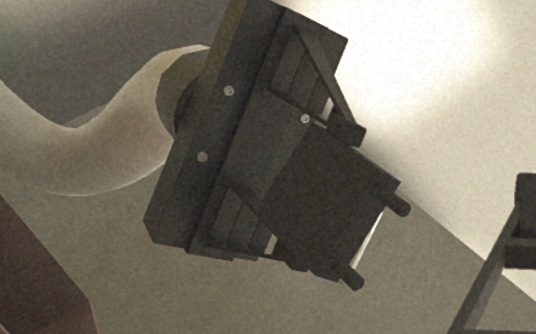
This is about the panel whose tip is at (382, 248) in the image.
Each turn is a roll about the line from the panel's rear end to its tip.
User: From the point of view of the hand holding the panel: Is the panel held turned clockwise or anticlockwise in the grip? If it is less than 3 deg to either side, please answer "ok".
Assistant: anticlockwise
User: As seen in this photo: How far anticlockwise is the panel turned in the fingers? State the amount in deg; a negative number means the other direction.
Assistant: -9
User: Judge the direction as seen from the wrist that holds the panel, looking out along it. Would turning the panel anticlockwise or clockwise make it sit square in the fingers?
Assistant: clockwise
